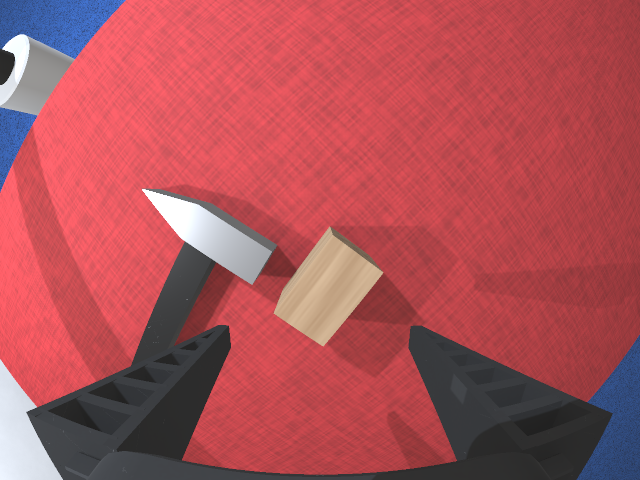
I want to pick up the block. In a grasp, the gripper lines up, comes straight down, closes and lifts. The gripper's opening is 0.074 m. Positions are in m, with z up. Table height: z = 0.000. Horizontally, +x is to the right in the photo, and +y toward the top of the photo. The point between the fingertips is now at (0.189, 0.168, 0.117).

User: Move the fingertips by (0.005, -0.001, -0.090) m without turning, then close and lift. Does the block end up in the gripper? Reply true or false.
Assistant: true

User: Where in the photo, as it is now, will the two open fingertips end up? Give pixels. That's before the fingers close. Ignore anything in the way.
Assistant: (272, 281) and (380, 281)

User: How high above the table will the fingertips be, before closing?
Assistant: 0.028 m

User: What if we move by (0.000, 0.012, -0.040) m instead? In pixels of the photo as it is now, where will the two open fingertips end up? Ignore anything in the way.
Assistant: (249, 283) and (390, 283)

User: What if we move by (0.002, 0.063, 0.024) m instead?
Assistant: (202, 176) and (446, 177)
